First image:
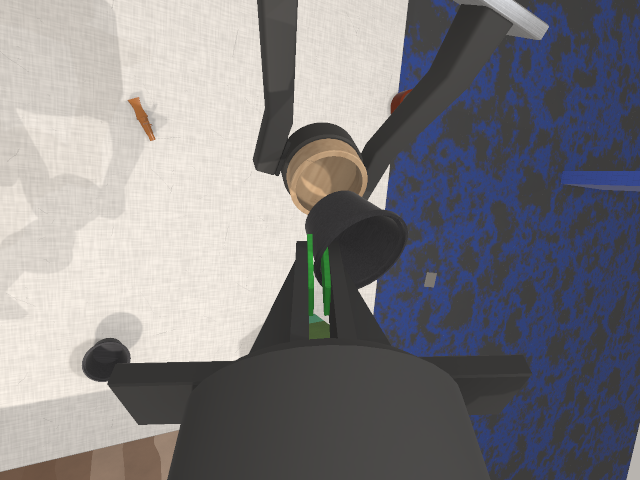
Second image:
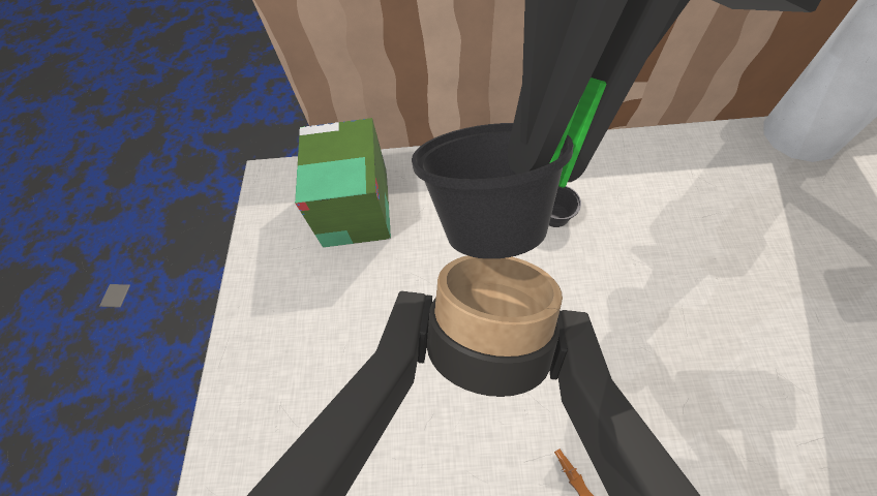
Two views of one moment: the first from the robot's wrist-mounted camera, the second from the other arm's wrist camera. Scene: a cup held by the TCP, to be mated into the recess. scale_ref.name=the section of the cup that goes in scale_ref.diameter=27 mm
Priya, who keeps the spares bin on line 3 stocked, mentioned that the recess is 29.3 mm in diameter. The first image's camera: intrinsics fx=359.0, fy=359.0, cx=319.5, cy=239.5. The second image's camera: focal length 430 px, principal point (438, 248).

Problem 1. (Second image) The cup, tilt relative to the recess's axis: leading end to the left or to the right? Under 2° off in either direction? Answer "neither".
Right
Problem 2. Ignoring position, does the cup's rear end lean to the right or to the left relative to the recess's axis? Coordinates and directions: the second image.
Left
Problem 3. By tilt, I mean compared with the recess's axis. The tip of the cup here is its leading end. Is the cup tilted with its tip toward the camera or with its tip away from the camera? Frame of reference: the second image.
It's tilted 5.7° with its tip away from the camera.
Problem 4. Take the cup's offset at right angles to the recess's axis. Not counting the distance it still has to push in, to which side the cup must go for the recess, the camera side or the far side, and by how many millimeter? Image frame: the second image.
To the camera side, 6.3 mm.
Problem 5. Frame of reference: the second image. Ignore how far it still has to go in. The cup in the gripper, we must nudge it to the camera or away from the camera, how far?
To the camera, 6.3 mm.
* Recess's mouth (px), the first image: (329, 187)
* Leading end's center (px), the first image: (334, 218)
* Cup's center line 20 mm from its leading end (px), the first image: (358, 249)
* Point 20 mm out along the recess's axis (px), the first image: (341, 215)
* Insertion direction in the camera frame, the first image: [-0.21, -0.66, 0.72]
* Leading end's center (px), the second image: (496, 231)
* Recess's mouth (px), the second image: (499, 283)
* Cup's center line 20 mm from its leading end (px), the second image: (491, 162)
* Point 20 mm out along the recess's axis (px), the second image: (511, 217)
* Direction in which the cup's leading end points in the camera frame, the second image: [0.14, 0.84, 0.53]
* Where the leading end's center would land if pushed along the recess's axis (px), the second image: (490, 270)
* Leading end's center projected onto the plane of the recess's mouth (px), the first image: (328, 200)
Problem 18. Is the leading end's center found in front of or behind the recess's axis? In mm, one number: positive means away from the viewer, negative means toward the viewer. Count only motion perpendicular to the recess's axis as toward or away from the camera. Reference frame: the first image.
6.5
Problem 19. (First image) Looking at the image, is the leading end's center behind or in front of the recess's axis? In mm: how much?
Behind, 6.5 mm
